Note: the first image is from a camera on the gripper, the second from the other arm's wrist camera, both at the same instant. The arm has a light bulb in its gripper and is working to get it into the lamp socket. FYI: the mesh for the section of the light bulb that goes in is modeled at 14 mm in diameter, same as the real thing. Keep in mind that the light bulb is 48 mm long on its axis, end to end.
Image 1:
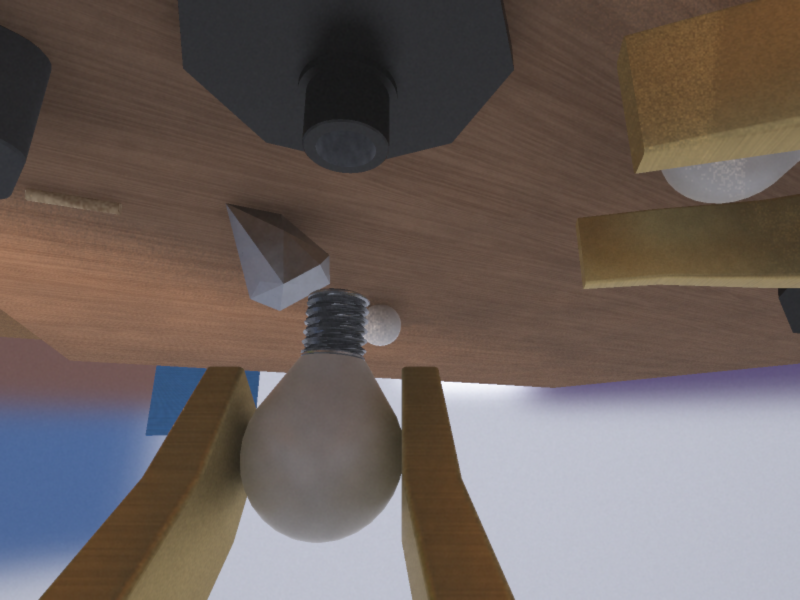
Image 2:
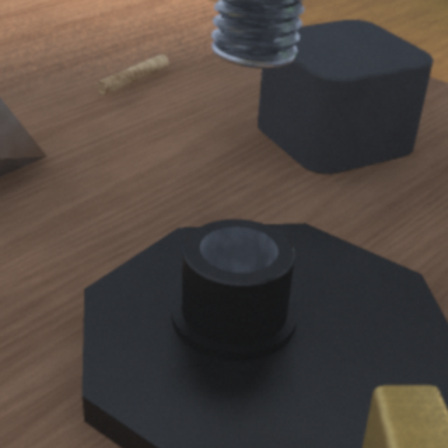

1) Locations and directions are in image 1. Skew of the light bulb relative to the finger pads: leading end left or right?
Right
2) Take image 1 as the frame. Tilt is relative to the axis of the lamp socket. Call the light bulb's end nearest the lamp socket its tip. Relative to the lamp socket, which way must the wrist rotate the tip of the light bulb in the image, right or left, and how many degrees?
Left, 2.8 degrees
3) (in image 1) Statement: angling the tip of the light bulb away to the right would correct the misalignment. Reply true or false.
false
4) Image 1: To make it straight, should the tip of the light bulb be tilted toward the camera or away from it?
The tip should be tilted 2.4° toward the camera.
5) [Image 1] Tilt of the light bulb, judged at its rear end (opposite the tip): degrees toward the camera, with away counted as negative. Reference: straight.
2.4°
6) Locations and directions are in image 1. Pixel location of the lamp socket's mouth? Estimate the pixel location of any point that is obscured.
[346, 149]
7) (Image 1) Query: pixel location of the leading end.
[339, 298]
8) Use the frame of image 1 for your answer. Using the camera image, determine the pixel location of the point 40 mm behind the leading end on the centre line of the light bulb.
[320, 494]
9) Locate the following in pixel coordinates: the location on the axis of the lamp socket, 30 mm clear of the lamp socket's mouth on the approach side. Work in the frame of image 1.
[341, 263]
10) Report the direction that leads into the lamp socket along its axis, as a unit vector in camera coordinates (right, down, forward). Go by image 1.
[0.00, -0.96, 0.28]
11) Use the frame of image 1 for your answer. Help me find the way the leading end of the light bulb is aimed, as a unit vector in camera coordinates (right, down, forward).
[0.04, -0.94, 0.33]
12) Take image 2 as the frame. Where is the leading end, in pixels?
[253, 53]
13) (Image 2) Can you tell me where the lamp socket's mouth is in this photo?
[238, 248]
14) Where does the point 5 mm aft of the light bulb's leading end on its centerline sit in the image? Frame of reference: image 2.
[257, 22]
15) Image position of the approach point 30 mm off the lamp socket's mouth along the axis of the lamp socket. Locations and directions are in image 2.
[249, 102]
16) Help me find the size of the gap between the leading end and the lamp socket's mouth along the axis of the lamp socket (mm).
38.3 mm
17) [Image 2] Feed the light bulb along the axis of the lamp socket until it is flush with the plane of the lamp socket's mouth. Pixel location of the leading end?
[239, 248]
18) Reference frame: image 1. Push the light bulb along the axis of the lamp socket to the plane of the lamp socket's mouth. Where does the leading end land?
[345, 150]
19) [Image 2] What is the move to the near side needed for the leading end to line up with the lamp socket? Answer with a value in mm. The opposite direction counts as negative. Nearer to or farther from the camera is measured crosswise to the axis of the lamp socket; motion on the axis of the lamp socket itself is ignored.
0.2
